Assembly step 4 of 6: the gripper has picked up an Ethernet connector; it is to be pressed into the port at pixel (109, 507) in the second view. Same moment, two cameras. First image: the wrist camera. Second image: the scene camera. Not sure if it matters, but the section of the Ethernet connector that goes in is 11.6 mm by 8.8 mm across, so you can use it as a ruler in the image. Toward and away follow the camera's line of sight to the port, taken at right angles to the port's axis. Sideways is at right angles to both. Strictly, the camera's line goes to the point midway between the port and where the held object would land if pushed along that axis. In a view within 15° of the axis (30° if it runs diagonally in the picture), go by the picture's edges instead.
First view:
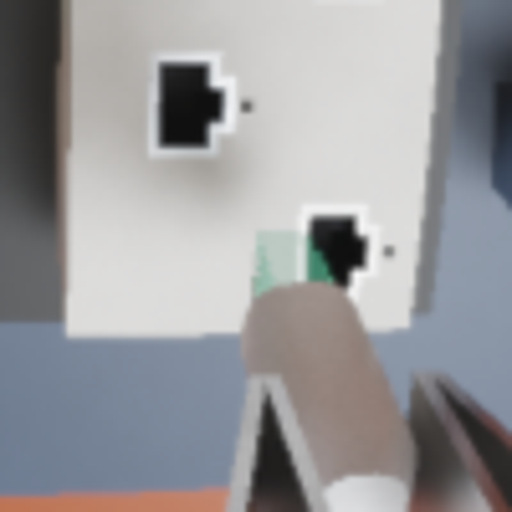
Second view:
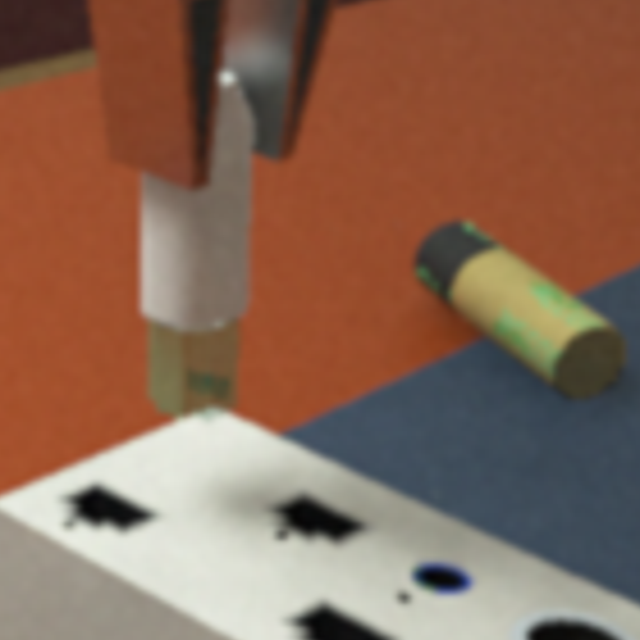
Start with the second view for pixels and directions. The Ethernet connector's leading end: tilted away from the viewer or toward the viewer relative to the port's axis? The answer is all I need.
toward

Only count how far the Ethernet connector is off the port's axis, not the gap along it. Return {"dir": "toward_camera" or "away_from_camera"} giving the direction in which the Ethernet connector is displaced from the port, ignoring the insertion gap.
{"dir": "away_from_camera"}

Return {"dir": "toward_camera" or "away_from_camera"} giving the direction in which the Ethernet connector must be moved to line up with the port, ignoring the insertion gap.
{"dir": "toward_camera"}

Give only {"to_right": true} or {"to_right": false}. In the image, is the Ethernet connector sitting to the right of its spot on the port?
{"to_right": true}

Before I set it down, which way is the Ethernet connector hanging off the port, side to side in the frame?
Right

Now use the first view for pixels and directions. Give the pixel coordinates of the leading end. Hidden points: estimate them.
(277, 269)

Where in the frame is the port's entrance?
(330, 252)

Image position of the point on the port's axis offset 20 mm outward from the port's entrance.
(362, 314)

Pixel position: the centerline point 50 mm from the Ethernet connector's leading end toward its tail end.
(361, 509)

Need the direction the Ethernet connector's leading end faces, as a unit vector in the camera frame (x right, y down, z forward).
[-0.01, -0.35, 0.94]

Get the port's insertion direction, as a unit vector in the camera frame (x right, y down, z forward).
[0.00, -0.27, 0.96]

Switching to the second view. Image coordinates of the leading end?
(192, 404)

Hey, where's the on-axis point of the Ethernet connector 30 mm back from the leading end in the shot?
(196, 215)

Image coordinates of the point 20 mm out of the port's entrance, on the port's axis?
(118, 391)

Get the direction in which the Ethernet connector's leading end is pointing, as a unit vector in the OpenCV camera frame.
[0.06, 0.91, 0.42]

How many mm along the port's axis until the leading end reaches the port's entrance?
16.1 mm

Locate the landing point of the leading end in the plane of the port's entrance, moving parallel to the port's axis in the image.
(183, 497)

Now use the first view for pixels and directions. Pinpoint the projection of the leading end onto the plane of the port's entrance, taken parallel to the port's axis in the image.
(256, 222)

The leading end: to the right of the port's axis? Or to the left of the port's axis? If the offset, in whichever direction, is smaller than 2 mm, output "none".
left

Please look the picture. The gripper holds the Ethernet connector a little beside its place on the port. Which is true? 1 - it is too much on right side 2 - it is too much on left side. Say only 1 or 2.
2

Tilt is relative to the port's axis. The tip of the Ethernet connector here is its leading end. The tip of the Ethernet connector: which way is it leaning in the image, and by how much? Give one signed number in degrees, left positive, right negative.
-2°
